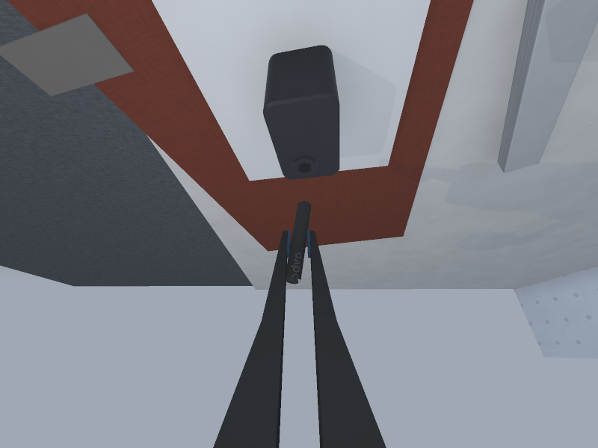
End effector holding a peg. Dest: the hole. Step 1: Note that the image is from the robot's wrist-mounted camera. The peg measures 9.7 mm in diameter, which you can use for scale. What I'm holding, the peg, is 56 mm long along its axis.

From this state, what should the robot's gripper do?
Tilt the peg's tail end 9 degrees to the right, pivoting on its tip. Move the peg 6.4 mm toward the viewer. Then guide it straight in.
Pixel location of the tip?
[304, 203]
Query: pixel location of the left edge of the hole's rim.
[297, 168]
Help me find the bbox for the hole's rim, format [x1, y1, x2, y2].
[297, 162, 311, 172]
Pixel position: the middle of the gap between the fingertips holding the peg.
[298, 233]
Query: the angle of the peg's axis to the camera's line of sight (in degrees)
56 degrees
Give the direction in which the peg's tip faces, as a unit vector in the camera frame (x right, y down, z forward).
[0.14, -0.87, 0.48]
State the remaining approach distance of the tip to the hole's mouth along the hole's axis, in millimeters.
27.0 mm
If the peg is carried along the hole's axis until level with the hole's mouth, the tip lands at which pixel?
[304, 173]
